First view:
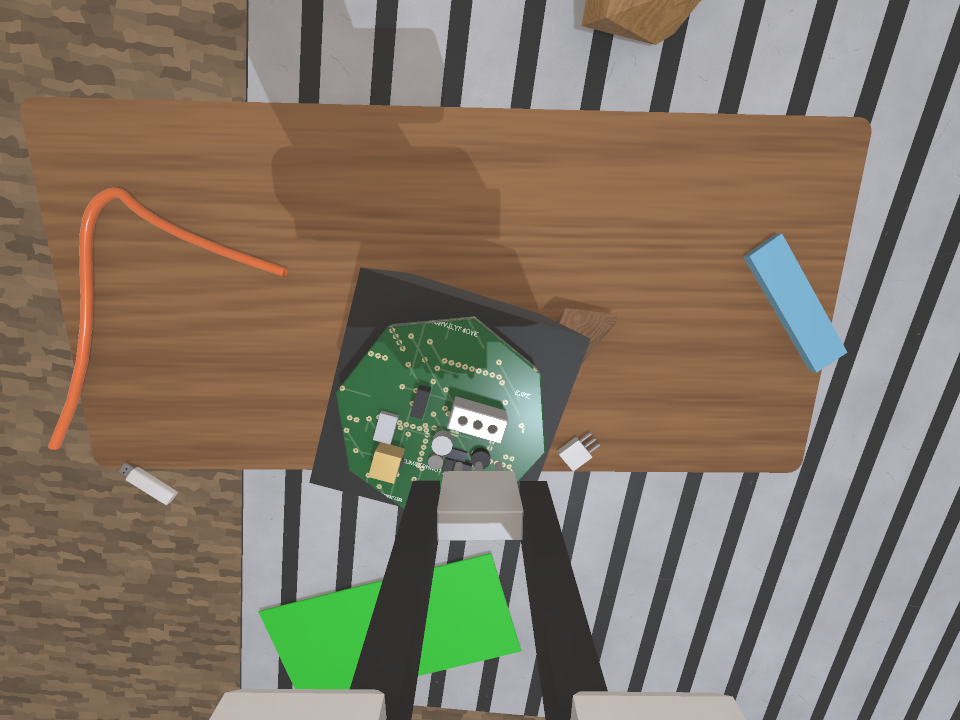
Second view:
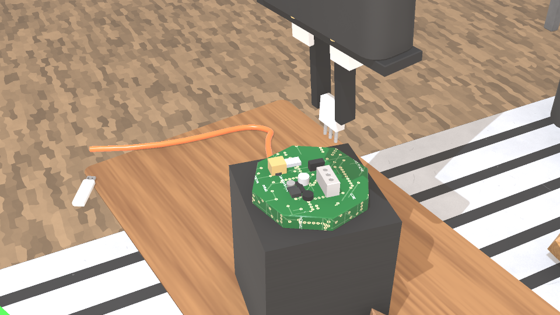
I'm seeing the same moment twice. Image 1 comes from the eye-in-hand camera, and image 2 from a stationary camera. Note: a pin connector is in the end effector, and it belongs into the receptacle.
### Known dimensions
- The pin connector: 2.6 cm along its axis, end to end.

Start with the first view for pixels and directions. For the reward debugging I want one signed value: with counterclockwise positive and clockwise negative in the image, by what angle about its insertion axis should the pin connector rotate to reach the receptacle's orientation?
-17°
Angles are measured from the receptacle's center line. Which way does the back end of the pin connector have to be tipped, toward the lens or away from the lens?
Away from the lens
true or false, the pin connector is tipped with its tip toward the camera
false
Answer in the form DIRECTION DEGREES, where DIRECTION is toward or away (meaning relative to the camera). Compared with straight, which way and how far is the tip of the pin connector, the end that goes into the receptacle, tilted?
away 2
